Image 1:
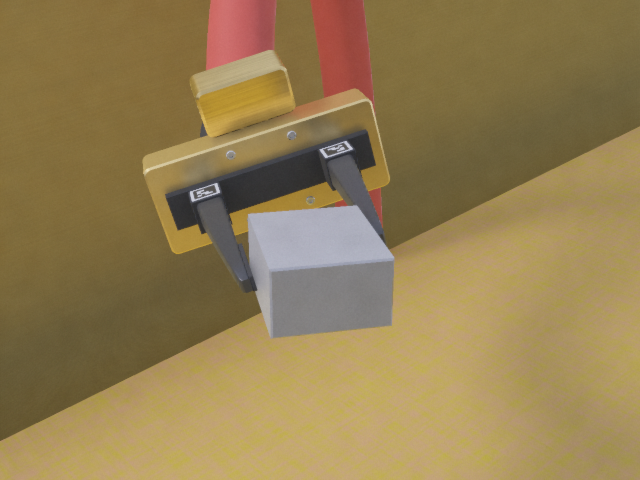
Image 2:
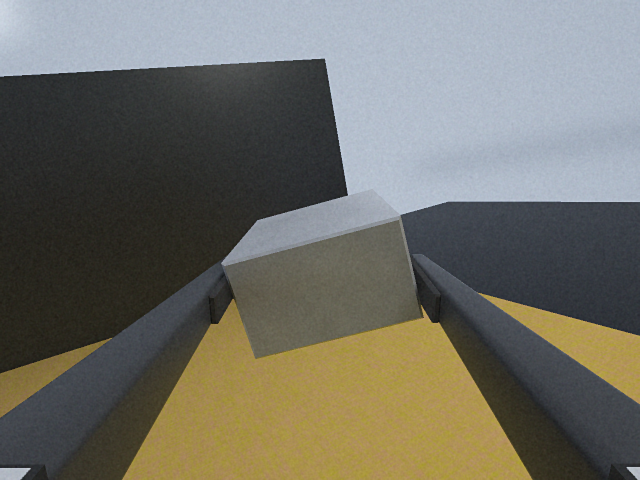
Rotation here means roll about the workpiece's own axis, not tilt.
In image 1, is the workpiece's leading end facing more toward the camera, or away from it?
Toward
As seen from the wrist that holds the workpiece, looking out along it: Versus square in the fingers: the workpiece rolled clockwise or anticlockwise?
Anticlockwise
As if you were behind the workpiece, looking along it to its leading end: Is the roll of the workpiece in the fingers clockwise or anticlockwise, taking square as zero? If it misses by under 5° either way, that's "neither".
Anticlockwise
